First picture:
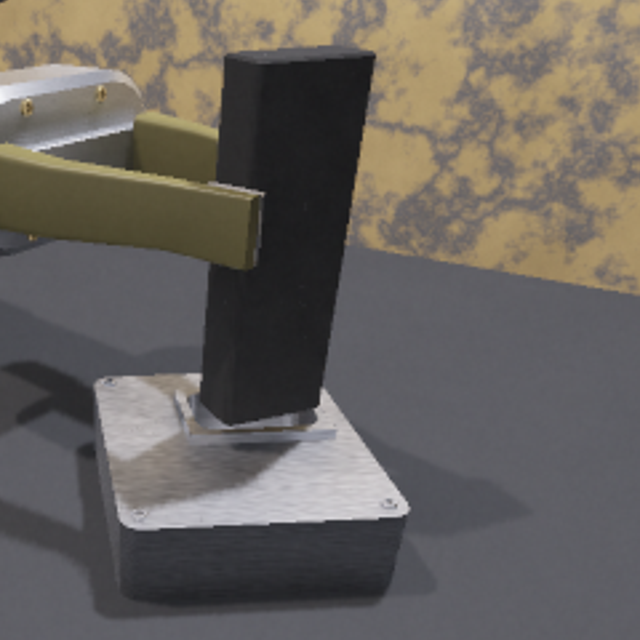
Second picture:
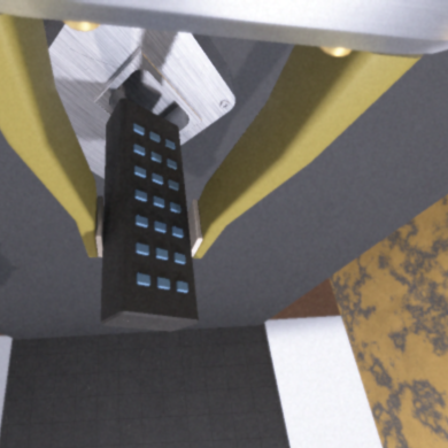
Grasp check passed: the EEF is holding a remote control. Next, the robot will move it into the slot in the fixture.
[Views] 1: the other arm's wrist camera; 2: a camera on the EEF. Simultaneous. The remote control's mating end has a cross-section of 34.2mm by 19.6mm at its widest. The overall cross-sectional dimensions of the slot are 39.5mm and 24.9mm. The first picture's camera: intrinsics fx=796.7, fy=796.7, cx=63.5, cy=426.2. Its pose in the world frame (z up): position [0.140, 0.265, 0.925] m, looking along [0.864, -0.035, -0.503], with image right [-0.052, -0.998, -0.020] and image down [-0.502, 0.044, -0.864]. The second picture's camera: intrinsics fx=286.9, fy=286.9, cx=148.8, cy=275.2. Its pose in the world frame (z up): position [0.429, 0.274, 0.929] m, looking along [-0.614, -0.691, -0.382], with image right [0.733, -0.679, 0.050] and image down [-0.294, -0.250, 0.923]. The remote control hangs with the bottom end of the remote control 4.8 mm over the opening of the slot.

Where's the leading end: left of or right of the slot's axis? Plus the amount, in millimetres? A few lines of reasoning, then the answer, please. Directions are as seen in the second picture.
Leading end at x=142, y=126, slot at x=150, y=111
Gap along the axis ≈ 4.8 mm
Pushed straight in, it lands at x=142, y=119
Its miss has a component of 8.8 px left
Scale that way ≈ 1.96 px/mm
Offset = 8.8 / 1.96 = 4.5 mm
Answer: left, 4.5 mm
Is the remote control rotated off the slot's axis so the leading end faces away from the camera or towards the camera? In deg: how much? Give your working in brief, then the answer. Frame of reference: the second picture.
Leading end at x=142, y=126
50 mm back along its center line: x=146, y=208
If it were straight, that would be at x=147, y=207
The difference has a component of 0.4 px away from the camera
At about 1.35 px/mm, that's 0.4 / 1.35 = 0.3 mm
Its back end leans asin(0.3 / 50) = 0° that way
Answer: 0°
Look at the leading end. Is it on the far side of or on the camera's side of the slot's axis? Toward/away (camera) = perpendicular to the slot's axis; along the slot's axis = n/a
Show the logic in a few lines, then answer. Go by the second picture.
The second picture: leading end at x=142, y=126, slot at x=150, y=111
The first picture: leading end at x=258, y=404, slot at x=251, y=408
Let g be the gap along the axis, d the offset away from the second picture's camera, and s the offset to the right in the second picture
s ≈ -4.5 mm
In the second picture it looks 6.1 mm out along the axis: 0.61 g + 0.79 d + 0.02 s = 6.1
In the first picture it looks 1.5 mm out along the axis: 0.88 g - 0.18 d + 0.44 s = 1.5
Solving: g = 4.8 mm, d = 4.1 mm
Answer: far side
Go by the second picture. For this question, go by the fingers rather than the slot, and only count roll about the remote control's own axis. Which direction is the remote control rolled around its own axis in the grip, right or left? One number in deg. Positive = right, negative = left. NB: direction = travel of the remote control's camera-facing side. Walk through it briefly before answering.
Across its leading end, its midline runs from x=113, y=112 to x=168, y=139
Square in the fingers, that would run from x=110, y=124 to x=174, y=128
So it's rolled about 26° right
Answer: 26
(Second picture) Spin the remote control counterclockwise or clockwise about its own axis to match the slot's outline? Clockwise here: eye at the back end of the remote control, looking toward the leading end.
clockwise
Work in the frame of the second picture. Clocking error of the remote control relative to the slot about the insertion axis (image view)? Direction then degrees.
CCW 16 deg
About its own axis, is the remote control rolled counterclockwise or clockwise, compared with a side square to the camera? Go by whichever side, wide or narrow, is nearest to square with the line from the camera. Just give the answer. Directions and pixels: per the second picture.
clockwise
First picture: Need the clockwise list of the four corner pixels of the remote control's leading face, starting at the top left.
x=199, y=400, x=287, y=383, x=318, y=408, x=226, y=427
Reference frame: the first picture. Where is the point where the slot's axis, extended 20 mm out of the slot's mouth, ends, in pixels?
x=257, y=352
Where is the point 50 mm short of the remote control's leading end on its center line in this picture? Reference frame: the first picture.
x=276, y=252
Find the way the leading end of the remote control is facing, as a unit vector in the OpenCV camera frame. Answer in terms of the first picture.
[0.02, 0.86, 0.52]
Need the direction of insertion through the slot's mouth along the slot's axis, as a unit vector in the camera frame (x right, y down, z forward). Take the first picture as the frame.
[0.02, 0.86, 0.50]
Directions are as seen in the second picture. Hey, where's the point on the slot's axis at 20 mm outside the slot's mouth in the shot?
x=152, y=141
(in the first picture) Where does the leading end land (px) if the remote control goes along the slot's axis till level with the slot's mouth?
x=256, y=417
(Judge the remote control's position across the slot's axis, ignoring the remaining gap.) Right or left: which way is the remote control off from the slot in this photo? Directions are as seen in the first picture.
It's off to the right.
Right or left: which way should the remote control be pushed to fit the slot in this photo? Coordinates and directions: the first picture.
It should be pushed to the left.
